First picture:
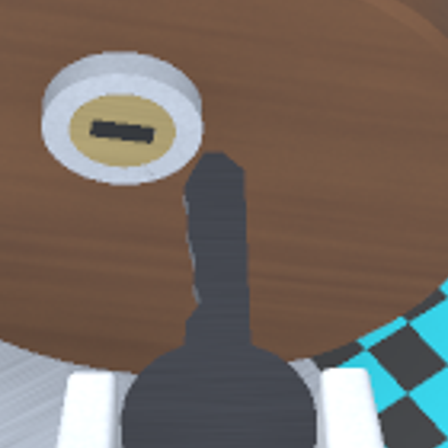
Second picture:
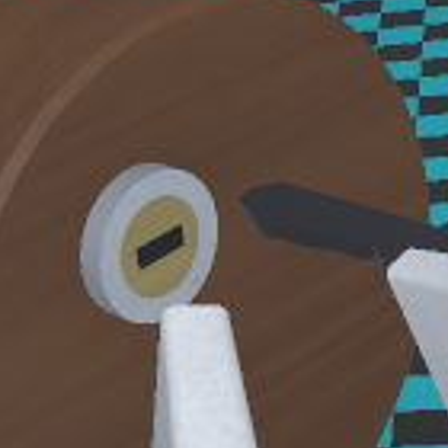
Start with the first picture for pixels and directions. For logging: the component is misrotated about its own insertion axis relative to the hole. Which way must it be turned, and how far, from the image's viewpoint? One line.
clockwise 12 degrees

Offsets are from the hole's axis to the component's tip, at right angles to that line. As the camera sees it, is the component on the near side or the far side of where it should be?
the near side

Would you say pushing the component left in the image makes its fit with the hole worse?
No

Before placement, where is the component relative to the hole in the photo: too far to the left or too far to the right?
It's too far to the right.

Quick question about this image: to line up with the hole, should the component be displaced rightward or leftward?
It should be displaced leftward.
